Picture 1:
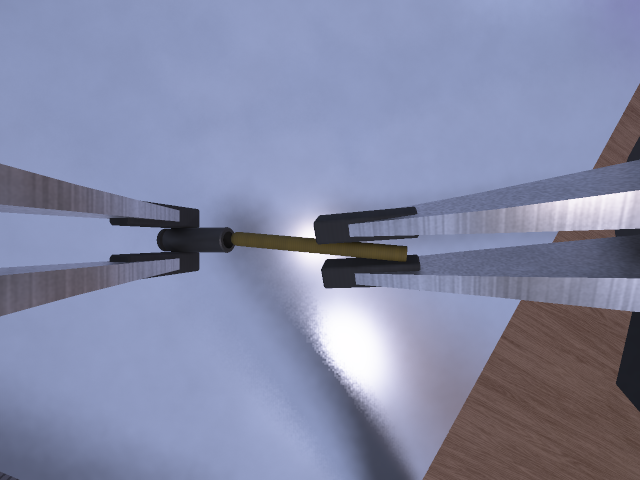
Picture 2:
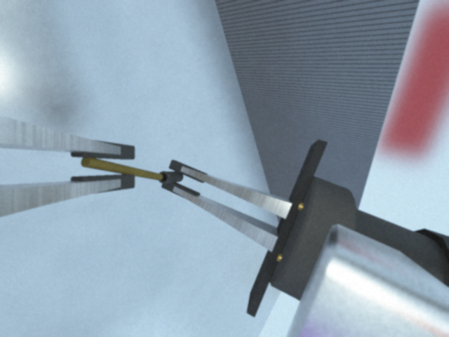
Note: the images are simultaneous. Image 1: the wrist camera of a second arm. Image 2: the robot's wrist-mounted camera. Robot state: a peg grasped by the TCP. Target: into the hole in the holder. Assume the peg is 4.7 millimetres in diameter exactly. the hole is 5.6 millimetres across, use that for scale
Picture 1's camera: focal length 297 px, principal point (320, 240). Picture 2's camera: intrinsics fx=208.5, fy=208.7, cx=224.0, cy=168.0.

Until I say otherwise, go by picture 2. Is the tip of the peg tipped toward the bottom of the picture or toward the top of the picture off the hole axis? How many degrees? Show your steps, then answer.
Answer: Tip at (160, 177)
50 mm back along its center line: (98, 164)
If it were straight, that would be at (107, 179)
The difference has a component of 15.5 px toward the top of the picture
At about 2.28 px/mm, that's 15.5 / 2.28 = 6.8 mm
Its rear end leans asin(6.8 / 50) = 8° that way, so its tip points toward the bottom of the picture
Answer: down, 8°

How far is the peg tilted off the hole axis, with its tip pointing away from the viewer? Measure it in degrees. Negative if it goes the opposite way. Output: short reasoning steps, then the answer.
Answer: Tip at (160, 177)
50 mm back along its center line: (98, 164)
If it were straight, that would be at (107, 179)
The difference has a component of 10.0 px away from the viewer
At about 2.03 px/mm, that's 10.0 / 2.03 = 4.9 mm
Its rear end leans asin(4.9 / 50) = 6° that way, so its tip points toward the viewer
Answer: -6

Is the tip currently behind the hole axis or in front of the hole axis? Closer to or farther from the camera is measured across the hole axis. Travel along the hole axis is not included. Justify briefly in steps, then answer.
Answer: Picture 2: tip at (160, 177), hole at (163, 177)
Picture 1: tip at (231, 238), hole at (228, 239)
Let g be the gap along the axis, d the offset away from picture 2's camera, and s the offset downward in picture 2
s ≈ 0.0 mm
In picture 2 it looks 1.4 mm out along the axis: 0.44 g + 0.9 d = 1.4
In picture 1 it looks 1.0 mm out along the axis: 0.79 g + 0.55 d - 0.25 s = 1.0
Solving: g = 0.3 mm, d = 1.4 mm
Answer: behind
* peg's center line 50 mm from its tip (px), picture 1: (384, 252)
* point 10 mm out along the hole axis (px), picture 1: (254, 239)
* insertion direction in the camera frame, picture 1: [-0.94, 0.00, 0.35]
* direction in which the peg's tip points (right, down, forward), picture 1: [-0.97, -0.08, 0.21]
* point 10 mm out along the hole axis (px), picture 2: (155, 177)
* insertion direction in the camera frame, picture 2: [0.16, 0.02, 0.99]
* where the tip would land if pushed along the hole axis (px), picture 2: (161, 177)
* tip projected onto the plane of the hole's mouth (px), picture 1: (231, 238)

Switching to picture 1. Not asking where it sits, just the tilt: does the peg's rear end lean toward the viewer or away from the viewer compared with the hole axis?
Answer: away
